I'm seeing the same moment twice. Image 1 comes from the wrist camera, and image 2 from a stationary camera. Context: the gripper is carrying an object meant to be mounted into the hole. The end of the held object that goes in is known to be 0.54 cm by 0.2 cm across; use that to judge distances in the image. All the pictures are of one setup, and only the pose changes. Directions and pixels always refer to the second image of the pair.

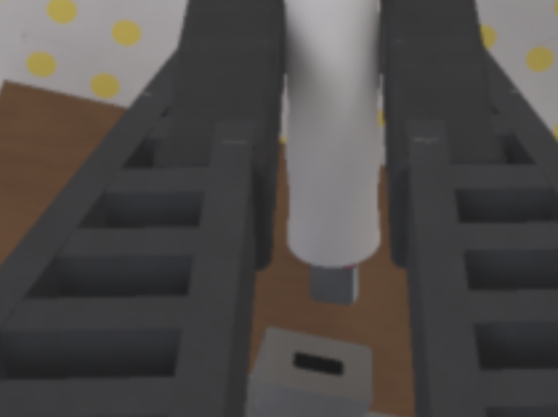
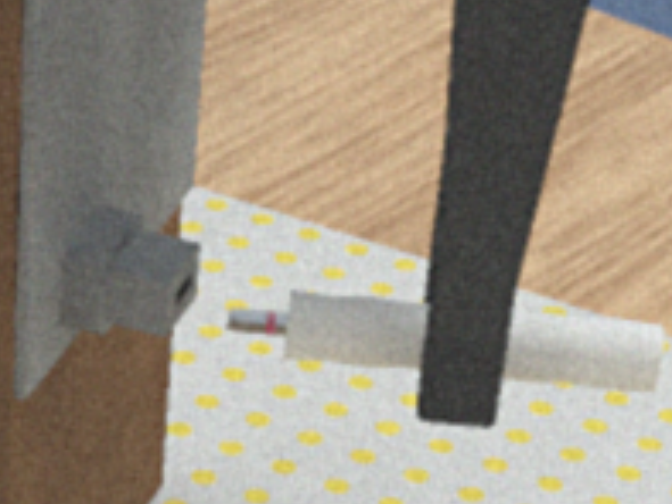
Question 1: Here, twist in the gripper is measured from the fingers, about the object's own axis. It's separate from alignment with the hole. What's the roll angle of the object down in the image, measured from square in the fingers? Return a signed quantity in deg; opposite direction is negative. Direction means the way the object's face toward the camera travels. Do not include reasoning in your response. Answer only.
-13
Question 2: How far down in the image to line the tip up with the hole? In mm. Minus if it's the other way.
-2
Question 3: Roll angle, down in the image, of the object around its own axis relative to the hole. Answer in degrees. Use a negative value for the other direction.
-13
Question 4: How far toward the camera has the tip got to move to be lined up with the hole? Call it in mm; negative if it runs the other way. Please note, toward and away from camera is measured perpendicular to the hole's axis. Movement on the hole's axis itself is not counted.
+2
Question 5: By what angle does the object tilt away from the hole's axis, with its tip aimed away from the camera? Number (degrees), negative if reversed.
-13
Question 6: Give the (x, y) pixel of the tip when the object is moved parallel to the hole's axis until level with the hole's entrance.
(182, 307)

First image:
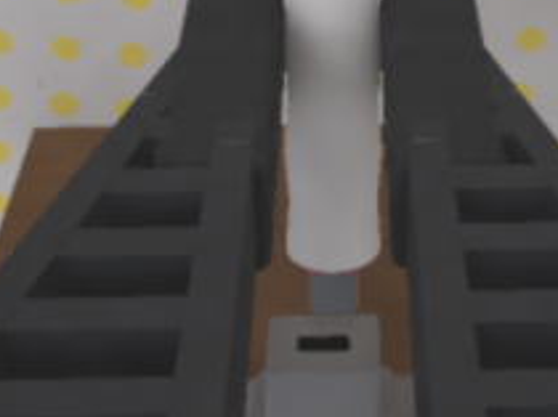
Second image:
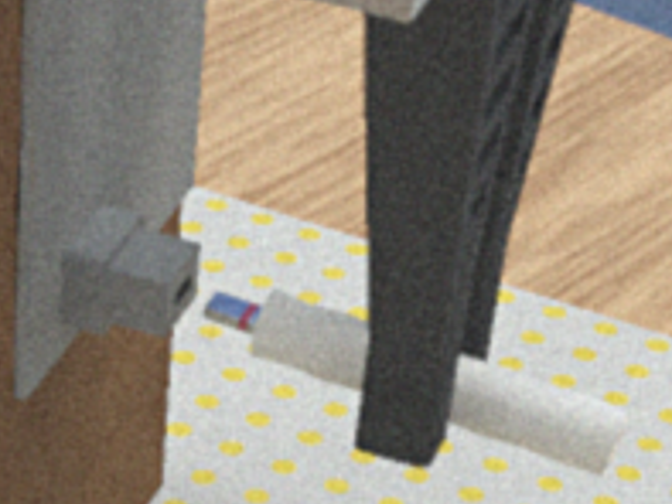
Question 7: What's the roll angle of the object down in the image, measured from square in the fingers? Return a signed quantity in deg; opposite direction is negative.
0
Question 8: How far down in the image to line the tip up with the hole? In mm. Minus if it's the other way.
-1
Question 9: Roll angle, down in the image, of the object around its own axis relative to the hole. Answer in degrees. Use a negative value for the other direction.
0
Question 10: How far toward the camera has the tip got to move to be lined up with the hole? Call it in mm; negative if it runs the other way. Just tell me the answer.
-1
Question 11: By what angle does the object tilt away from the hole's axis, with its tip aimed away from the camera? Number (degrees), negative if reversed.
-3
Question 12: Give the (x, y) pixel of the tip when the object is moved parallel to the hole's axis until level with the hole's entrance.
(180, 296)

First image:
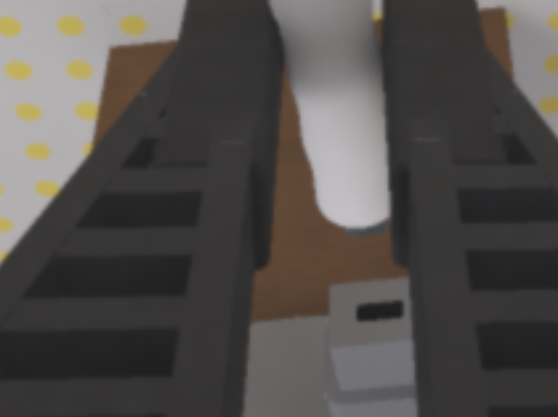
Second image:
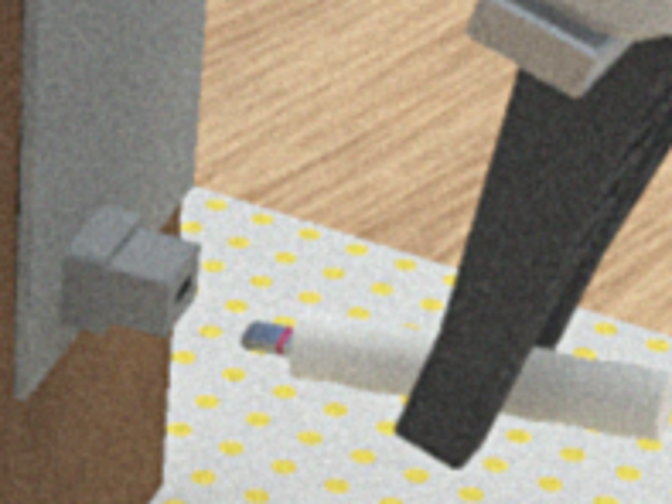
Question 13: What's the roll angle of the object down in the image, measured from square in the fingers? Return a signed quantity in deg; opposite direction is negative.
+3
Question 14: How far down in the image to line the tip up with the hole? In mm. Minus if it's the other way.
-4
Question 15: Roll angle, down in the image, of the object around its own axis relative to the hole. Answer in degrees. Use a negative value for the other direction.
+3
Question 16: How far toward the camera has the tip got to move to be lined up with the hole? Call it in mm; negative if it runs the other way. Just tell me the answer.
+3
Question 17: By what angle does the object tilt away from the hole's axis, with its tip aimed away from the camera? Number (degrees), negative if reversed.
+4
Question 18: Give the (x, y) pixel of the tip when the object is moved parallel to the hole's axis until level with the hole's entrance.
(181, 317)

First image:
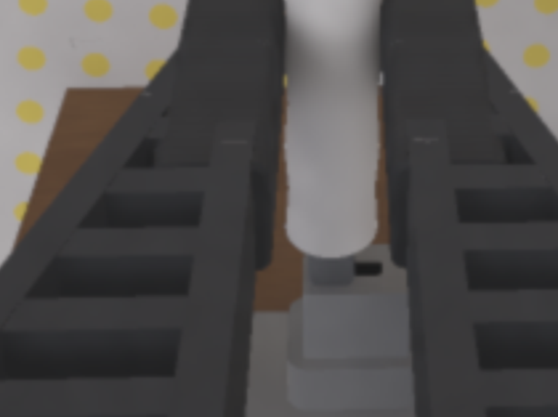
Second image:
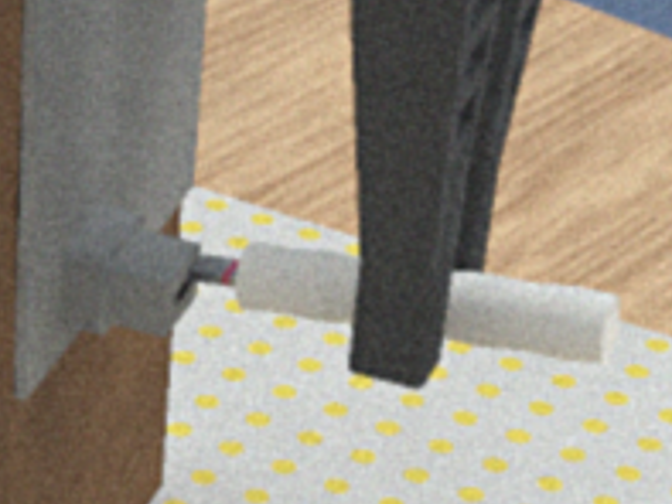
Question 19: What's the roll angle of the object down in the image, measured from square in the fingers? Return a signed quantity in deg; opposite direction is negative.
0
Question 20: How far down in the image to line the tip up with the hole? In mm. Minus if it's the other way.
+4
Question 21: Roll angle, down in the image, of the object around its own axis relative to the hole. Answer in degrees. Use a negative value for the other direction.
0
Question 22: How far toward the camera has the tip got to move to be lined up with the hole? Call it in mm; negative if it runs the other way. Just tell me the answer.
+1
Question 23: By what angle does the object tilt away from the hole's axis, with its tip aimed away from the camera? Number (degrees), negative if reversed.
+4
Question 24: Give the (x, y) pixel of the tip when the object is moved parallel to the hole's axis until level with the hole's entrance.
(191, 266)
